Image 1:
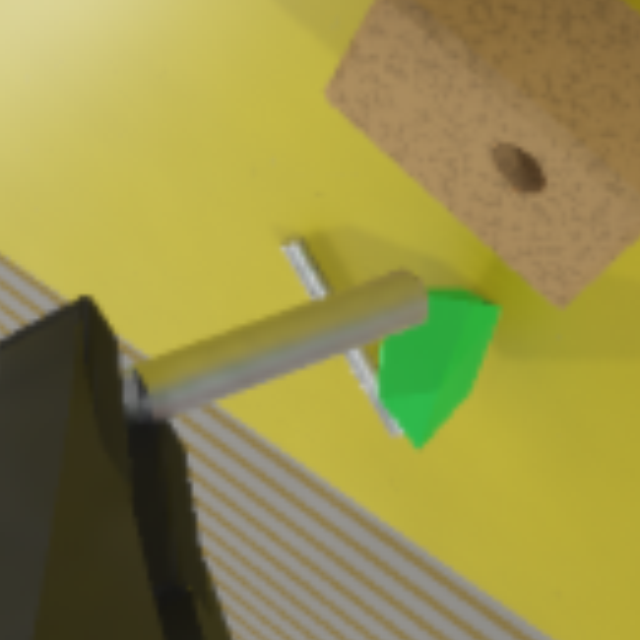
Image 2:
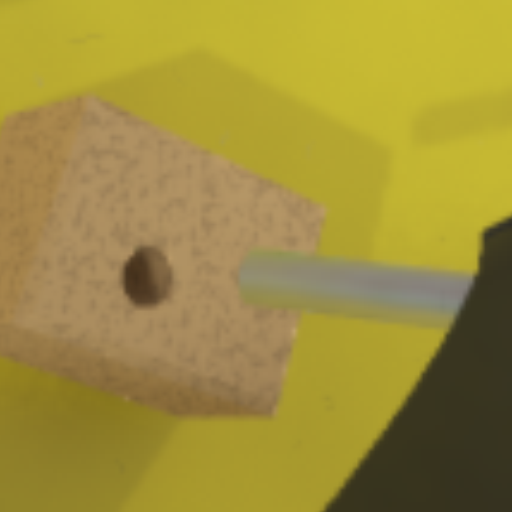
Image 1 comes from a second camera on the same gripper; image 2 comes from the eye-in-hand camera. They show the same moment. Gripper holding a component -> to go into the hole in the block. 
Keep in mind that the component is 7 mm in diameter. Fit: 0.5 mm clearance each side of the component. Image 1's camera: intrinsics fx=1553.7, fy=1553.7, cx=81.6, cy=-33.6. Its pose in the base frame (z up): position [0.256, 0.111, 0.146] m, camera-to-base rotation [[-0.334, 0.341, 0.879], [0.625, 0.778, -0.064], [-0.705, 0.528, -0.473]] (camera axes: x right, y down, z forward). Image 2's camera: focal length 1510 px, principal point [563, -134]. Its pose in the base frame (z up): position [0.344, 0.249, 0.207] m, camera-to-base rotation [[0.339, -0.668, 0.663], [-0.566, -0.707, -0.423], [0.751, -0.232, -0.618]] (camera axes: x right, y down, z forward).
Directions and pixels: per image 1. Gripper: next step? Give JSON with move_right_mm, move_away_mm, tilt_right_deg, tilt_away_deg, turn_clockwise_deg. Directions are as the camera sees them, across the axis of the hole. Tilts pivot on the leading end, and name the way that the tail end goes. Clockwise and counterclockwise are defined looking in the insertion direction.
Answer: {"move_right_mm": -1.6, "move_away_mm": 2.2, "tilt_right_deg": 22, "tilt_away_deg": 2, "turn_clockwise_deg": 0}
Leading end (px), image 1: [415, 294]
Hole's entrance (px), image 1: [516, 169]
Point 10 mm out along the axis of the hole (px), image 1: [471, 216]
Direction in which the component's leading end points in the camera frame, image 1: [0.90, -0.23, 0.36]
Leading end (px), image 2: [249, 275]
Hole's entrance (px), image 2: [149, 276]
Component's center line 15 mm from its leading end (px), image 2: [354, 288]
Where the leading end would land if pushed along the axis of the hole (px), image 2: [134, 287]
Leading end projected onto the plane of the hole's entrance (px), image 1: [533, 171]
